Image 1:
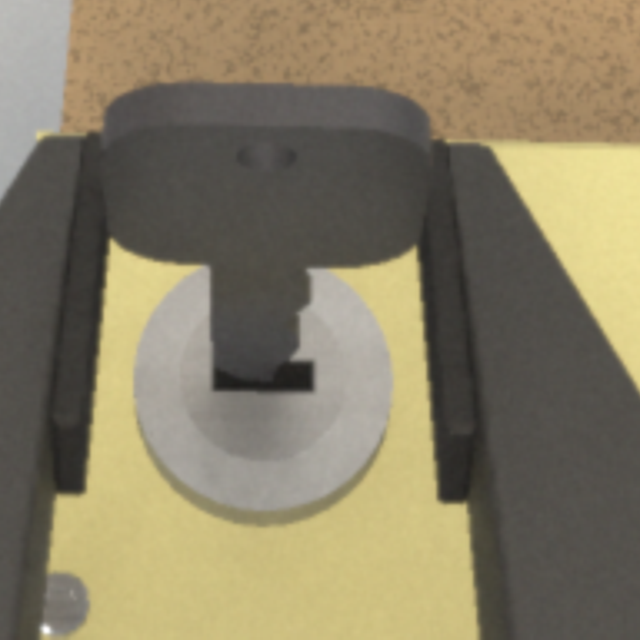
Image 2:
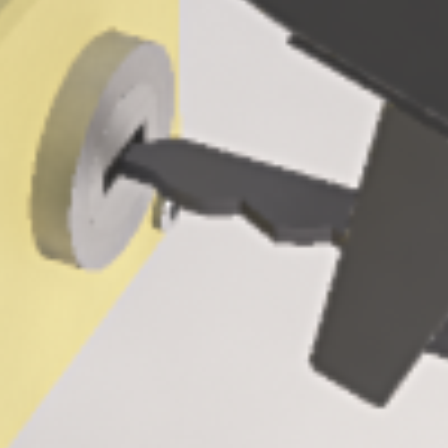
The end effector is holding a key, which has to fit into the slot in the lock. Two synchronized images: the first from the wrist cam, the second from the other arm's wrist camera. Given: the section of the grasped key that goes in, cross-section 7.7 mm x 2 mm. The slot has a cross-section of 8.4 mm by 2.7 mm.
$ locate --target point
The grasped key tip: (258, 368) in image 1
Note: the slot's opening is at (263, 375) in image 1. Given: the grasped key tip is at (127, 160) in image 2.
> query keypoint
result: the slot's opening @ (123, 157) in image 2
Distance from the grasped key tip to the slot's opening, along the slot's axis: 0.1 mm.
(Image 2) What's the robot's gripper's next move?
Move the key 0.6 mm to the near side. Then slide it straight in.
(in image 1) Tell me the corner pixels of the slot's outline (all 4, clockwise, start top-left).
(211, 357), (314, 360), (314, 393), (211, 391)
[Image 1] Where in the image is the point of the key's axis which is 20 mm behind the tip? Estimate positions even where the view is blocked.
(262, 268)
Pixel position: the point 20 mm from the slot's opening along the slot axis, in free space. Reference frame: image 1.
(266, 276)
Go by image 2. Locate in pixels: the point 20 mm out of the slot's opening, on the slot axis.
(329, 218)
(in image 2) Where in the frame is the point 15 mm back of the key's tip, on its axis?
(280, 205)
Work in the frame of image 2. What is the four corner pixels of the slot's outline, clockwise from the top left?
(144, 118), (144, 142), (103, 196), (102, 172)
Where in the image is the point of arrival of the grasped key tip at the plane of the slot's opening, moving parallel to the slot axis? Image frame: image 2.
(125, 159)
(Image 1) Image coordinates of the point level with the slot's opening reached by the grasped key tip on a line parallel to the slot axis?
(258, 368)
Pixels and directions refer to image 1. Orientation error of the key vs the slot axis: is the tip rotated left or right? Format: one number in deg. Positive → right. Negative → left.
0
